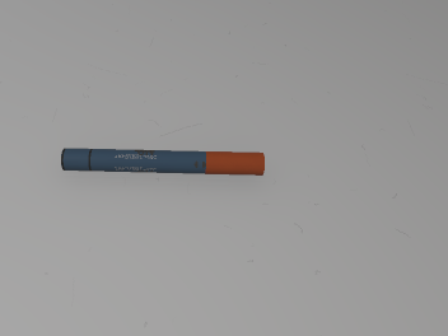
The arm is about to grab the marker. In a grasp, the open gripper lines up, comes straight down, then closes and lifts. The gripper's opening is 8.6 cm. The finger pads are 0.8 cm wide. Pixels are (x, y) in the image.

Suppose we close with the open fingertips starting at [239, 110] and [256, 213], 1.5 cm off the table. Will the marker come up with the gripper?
No.
